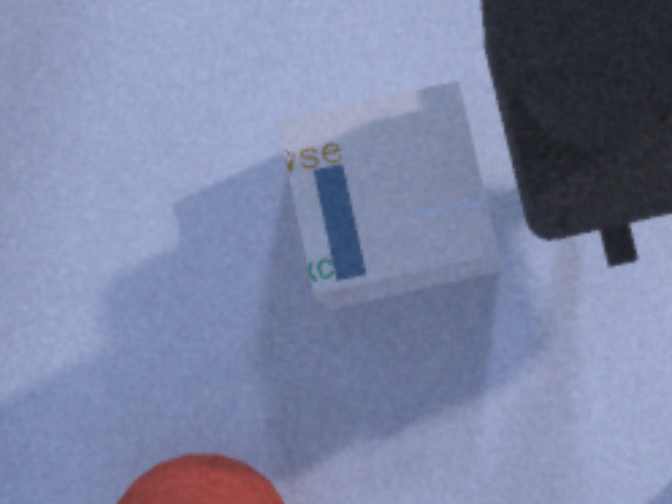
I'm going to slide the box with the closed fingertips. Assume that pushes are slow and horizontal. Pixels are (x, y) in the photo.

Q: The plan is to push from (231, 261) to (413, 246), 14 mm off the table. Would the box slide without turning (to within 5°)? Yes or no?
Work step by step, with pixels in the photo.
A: In the photo, it goes mostly right.
The center of mass is at (391, 197).
The push's line passes below the center of mass.
Pushing right, below the center of mass, turns it counterclockwise.
Answer: No
